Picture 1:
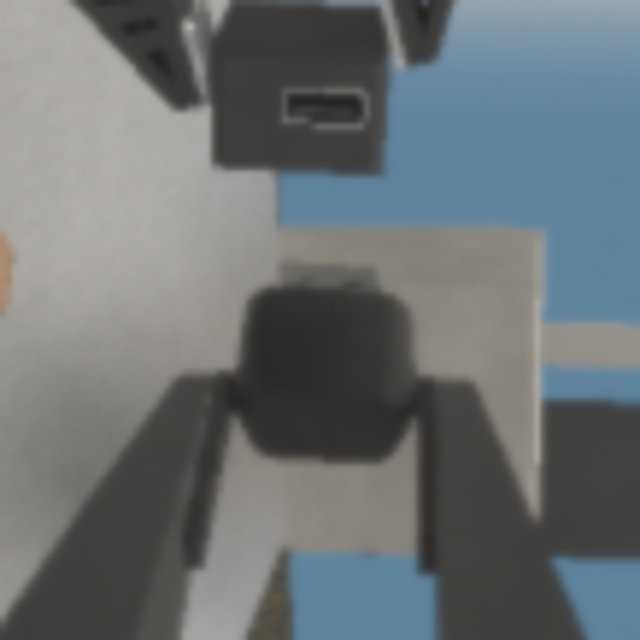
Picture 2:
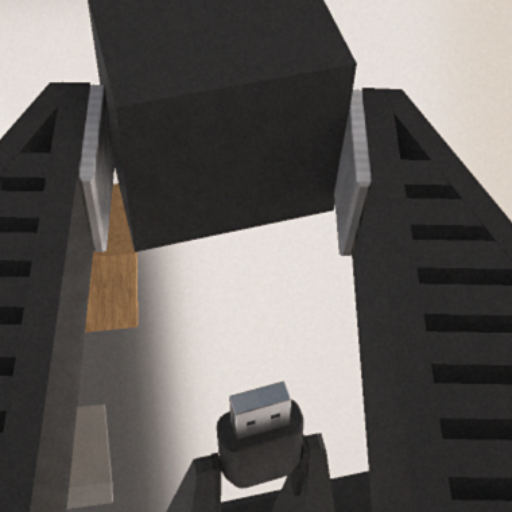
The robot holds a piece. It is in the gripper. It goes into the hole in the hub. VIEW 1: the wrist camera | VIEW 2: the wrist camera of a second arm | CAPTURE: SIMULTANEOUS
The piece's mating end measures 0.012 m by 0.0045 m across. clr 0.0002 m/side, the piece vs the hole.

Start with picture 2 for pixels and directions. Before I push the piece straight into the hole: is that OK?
Not yet. Move the piece 4.3 mm left. Then push it straight in.
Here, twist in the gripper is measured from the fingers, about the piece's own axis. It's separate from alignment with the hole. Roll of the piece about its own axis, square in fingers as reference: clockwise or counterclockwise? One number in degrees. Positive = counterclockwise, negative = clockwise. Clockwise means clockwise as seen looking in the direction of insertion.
-4
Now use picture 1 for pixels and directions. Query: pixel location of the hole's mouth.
(323, 107)
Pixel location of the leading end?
(329, 281)
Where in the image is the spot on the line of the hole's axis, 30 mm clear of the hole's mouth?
(312, 174)
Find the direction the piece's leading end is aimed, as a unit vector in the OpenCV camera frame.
[-0.01, -0.45, 0.89]
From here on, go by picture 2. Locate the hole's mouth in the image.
(245, 183)
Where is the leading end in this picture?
(260, 397)
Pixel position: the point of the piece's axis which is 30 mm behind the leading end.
(260, 456)
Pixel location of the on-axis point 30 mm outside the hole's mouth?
(242, 294)
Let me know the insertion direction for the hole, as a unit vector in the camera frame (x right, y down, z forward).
[0.00, -0.65, -0.76]
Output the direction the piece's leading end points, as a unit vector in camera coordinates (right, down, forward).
[-0.03, -0.65, -0.76]
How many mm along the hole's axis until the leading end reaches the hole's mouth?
68.5 mm
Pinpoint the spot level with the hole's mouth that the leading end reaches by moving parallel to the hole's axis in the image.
(274, 183)
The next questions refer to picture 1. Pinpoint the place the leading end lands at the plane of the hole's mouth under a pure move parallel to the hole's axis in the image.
(350, 101)
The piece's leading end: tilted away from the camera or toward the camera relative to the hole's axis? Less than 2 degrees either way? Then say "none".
none
